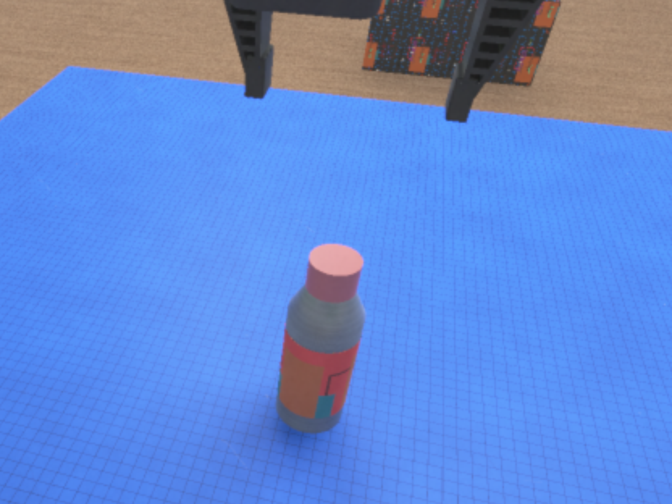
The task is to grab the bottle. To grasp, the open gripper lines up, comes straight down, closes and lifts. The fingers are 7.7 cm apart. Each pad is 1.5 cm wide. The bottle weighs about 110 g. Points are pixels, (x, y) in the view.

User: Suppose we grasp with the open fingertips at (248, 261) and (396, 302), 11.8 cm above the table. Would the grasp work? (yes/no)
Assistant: no
